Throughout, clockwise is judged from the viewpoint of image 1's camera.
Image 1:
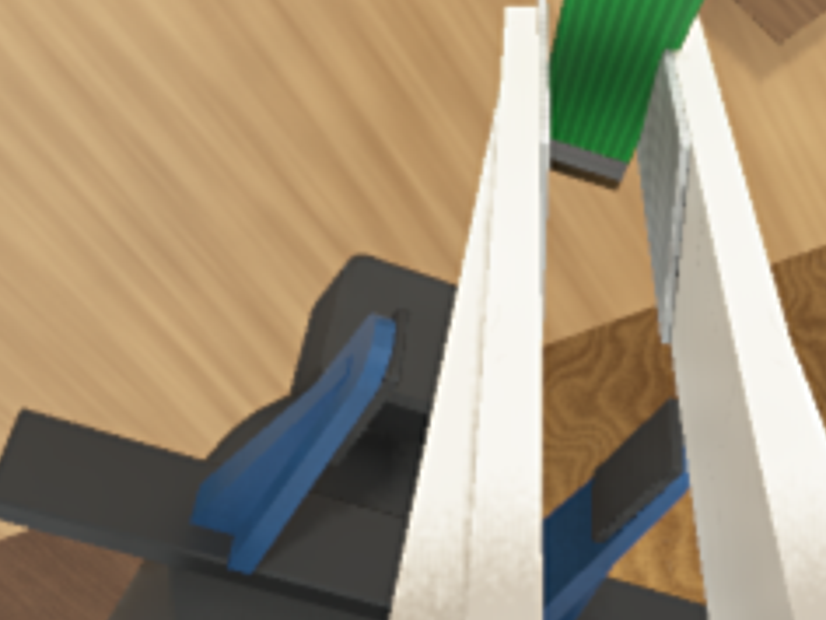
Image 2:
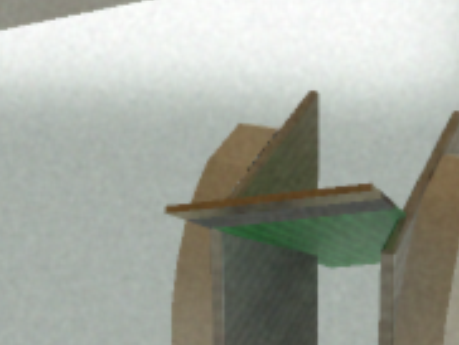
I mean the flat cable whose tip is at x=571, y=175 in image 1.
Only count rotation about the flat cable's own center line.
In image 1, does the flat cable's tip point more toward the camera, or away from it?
away
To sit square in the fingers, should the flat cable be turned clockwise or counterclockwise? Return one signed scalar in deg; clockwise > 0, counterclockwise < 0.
-16
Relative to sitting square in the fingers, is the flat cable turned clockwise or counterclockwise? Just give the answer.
clockwise
